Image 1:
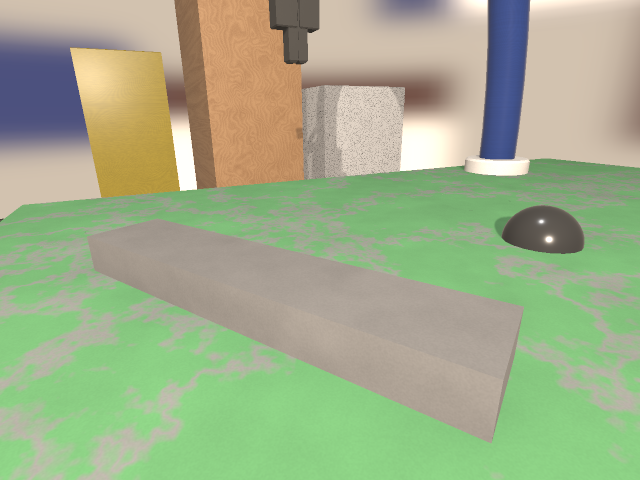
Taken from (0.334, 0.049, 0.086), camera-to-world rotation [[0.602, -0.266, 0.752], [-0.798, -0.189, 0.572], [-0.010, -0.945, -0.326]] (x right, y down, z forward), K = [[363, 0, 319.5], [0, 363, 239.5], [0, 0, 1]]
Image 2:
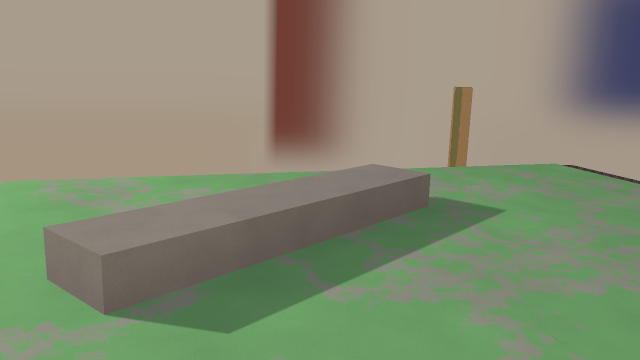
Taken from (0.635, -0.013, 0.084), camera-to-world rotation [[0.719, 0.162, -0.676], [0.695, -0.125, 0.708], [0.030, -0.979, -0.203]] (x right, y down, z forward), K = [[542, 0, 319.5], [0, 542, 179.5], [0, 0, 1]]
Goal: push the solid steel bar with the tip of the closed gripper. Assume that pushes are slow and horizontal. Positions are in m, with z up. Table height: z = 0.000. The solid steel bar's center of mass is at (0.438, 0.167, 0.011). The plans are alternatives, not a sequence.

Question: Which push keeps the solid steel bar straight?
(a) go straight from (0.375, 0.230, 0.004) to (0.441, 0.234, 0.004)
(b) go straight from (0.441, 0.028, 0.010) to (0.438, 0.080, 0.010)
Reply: (b)

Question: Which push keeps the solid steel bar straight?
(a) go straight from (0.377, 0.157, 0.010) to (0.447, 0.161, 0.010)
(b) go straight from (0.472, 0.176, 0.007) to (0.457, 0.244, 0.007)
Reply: (b)

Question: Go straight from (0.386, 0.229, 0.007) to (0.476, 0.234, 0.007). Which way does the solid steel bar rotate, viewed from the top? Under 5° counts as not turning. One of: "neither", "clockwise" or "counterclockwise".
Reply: clockwise

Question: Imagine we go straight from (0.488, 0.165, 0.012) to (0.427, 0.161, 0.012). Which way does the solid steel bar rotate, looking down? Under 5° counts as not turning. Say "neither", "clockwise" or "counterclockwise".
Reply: clockwise

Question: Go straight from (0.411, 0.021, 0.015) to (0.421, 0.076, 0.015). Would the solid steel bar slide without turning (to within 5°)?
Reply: Yes.

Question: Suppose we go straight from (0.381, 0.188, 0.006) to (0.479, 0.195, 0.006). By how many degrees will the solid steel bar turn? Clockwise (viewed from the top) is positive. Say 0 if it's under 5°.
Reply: 36

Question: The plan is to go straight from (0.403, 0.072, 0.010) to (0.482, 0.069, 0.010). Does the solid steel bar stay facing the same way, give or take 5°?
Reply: No

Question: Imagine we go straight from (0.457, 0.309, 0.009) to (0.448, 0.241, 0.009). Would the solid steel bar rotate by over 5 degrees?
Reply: No
